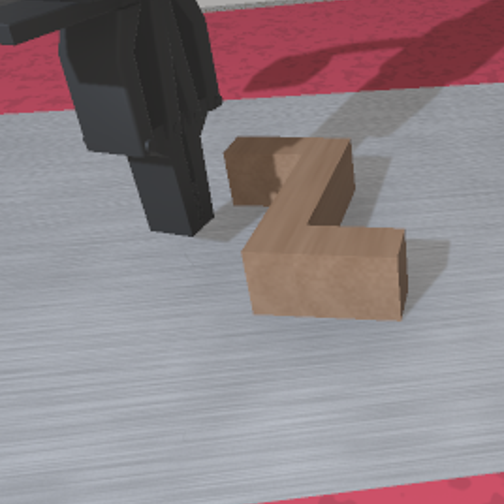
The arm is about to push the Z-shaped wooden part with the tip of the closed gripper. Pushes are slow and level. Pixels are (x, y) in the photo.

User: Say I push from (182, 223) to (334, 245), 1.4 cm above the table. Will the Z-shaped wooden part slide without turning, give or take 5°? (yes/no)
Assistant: no
